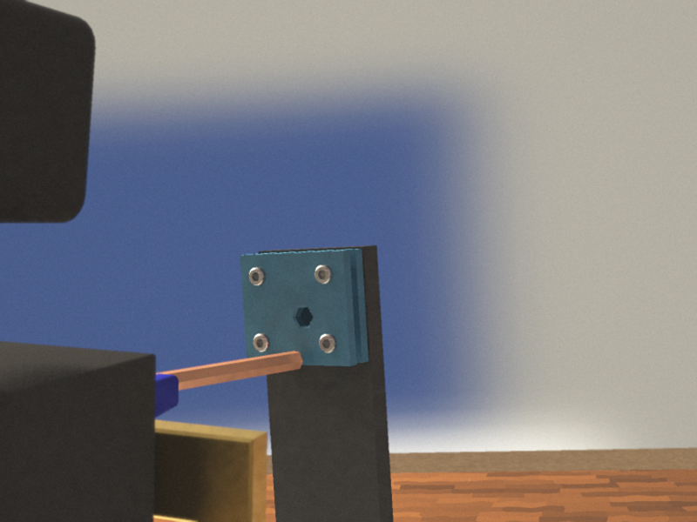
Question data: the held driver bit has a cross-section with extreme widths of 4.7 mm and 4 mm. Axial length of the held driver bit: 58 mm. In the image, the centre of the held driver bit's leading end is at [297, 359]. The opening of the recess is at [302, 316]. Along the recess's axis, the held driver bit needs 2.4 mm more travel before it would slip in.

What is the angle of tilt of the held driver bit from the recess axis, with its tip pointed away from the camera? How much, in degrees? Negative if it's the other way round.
-18
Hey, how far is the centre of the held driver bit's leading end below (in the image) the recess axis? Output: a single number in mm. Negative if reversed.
9.9
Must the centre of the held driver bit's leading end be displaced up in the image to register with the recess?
yes
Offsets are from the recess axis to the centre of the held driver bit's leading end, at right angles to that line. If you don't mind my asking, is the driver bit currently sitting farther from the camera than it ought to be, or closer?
farther
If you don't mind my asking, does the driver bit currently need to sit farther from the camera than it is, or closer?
closer
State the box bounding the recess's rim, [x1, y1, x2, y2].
[294, 307, 311, 326]
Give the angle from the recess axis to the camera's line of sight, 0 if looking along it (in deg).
35°
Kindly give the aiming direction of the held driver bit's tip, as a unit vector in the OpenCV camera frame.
[0.77, -0.07, 0.64]
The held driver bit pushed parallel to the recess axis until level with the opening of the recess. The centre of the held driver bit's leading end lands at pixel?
[303, 358]
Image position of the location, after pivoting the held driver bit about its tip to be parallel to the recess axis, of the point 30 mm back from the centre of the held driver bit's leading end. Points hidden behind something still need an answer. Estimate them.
[219, 379]
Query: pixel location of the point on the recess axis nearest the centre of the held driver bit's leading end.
[297, 317]
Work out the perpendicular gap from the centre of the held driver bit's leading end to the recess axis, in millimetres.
10.2 mm
